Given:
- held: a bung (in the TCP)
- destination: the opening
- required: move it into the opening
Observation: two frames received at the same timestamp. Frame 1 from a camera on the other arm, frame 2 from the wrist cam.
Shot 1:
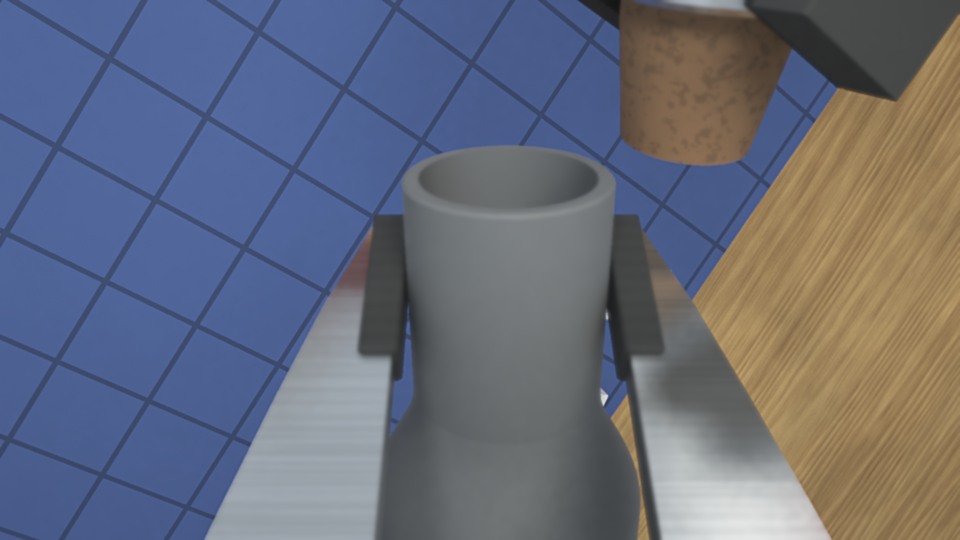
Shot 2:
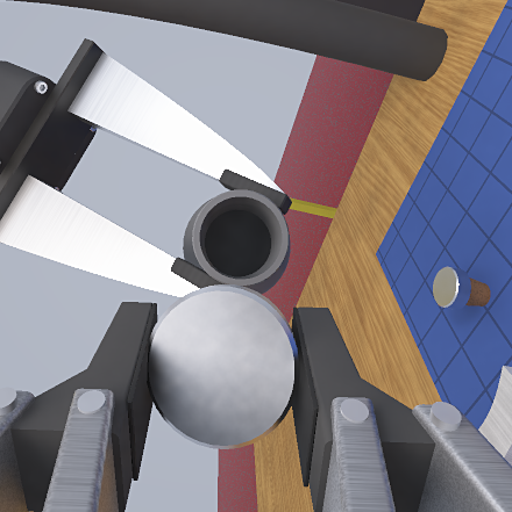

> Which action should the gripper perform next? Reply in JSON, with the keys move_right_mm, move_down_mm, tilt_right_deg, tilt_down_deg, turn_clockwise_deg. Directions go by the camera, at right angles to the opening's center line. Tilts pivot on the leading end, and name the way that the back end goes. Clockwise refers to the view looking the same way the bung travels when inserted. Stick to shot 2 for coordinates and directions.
{"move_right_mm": 1.8, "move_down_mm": -28.4, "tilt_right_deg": 6, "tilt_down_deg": 0, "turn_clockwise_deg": 0}
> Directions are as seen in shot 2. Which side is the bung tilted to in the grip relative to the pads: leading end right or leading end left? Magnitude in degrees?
right, 6°
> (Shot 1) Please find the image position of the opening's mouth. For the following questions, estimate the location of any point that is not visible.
(508, 175)
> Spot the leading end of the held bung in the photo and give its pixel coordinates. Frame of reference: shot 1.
(683, 139)
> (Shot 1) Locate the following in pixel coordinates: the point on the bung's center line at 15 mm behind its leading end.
(704, 34)
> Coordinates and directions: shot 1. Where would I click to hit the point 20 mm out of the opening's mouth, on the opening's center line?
(509, 16)
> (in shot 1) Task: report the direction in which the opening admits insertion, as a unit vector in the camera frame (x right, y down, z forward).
[0.01, 0.90, 0.44]
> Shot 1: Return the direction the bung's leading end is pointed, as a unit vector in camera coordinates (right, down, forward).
[-0.04, 0.85, 0.52]
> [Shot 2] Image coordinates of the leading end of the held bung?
(235, 341)
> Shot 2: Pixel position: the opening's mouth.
(240, 237)
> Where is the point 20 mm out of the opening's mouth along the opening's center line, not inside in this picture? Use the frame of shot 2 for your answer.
(243, 232)
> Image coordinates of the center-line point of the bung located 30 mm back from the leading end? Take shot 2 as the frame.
(221, 363)
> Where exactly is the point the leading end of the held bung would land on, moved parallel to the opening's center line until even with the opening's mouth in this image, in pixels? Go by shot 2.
(234, 340)
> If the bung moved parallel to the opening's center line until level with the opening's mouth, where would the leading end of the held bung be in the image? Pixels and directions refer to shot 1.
(682, 147)
